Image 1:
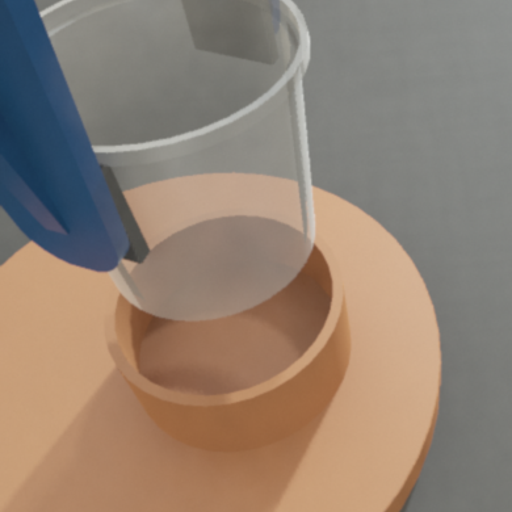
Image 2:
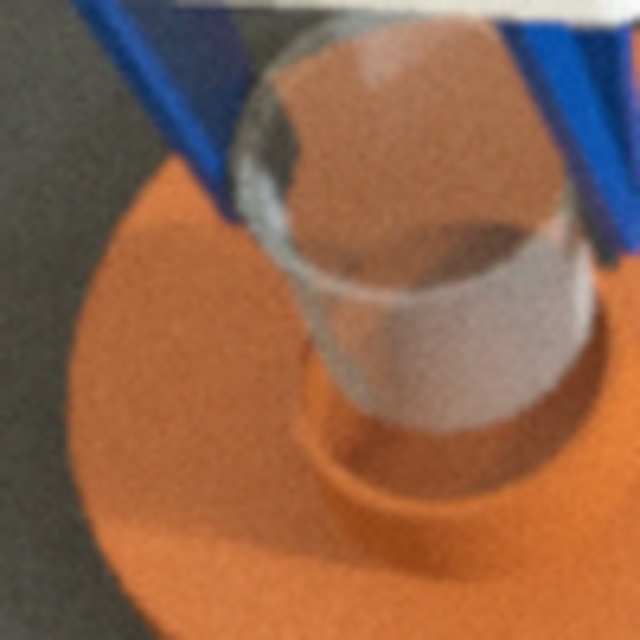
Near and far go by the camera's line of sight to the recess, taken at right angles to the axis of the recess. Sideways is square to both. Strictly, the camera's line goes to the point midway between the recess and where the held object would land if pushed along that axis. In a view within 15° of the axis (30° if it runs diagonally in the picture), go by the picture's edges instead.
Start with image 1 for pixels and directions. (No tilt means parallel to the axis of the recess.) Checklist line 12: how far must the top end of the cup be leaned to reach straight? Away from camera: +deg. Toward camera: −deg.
-4°

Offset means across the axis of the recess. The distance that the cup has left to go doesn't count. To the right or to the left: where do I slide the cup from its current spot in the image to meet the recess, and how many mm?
To the left, 1.5 mm

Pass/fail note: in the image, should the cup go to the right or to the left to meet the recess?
To the left

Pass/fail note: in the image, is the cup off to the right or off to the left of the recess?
Off to the right

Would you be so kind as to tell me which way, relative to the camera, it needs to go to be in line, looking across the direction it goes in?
Toward the camera
